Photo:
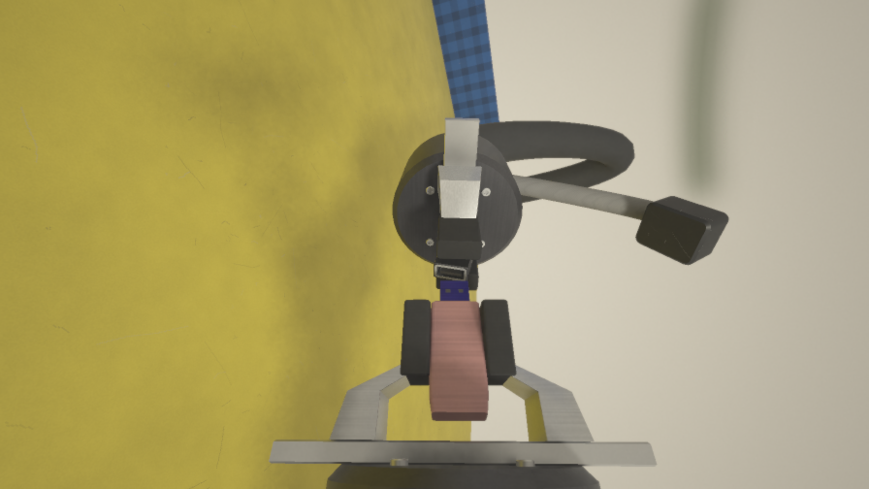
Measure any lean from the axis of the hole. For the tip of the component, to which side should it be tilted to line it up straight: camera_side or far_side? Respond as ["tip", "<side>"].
["tip", "far_side"]
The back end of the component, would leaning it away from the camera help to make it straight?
No
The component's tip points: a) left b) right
a
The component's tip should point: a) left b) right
b
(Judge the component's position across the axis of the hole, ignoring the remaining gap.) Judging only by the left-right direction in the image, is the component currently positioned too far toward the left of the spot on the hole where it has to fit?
No
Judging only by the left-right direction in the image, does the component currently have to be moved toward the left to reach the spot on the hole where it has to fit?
Yes
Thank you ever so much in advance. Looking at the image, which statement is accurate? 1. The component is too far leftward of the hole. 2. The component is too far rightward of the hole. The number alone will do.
2
